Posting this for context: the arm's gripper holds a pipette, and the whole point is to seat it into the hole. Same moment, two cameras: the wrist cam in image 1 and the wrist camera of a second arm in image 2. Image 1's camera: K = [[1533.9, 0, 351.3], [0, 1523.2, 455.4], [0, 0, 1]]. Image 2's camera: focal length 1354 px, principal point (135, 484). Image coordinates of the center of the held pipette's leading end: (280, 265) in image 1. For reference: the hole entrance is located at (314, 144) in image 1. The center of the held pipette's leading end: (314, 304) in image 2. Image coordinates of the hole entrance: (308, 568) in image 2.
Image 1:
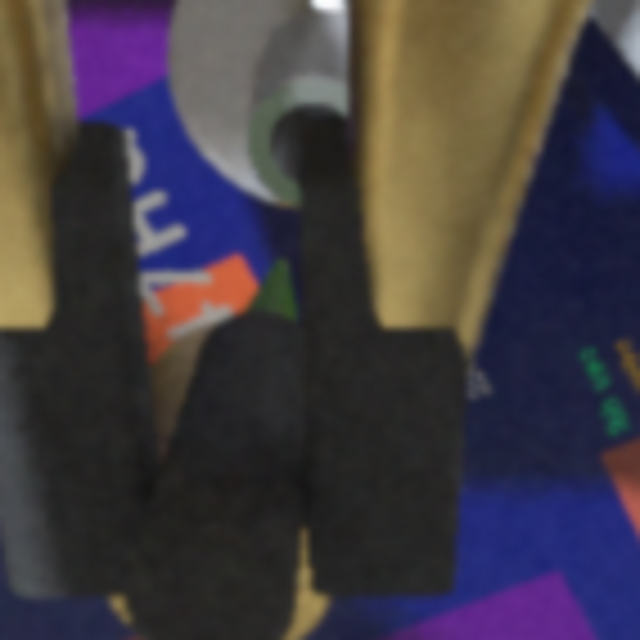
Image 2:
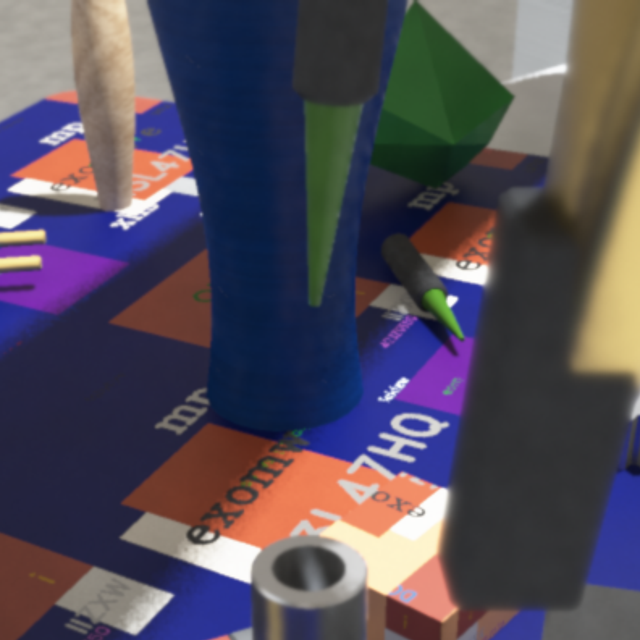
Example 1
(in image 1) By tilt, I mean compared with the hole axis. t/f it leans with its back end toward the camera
true
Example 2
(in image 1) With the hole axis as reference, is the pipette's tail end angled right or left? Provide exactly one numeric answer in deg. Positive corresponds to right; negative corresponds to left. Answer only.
-1.4
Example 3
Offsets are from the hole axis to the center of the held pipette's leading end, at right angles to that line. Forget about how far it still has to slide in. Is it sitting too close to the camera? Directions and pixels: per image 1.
Yes
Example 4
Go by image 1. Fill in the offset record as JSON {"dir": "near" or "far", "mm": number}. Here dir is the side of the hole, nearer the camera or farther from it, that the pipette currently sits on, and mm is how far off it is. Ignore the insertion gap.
{"dir": "near", "mm": 2.1}
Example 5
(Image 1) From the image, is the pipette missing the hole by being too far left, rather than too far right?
Yes
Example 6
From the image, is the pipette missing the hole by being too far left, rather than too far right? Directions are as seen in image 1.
Yes
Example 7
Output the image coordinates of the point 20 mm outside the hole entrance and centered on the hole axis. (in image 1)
(307, 213)
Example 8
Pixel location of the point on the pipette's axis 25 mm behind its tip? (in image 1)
(259, 366)
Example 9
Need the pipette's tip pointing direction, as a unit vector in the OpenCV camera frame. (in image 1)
[0.02, -0.42, 0.91]
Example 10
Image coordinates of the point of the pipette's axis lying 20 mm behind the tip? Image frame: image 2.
(330, 137)
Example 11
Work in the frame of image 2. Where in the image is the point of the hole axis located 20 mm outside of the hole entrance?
(308, 442)
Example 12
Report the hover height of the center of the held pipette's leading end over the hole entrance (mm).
37.7 mm
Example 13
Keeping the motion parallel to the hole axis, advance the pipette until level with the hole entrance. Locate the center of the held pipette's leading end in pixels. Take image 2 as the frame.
(315, 555)
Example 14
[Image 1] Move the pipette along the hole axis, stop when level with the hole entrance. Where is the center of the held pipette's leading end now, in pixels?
(297, 124)
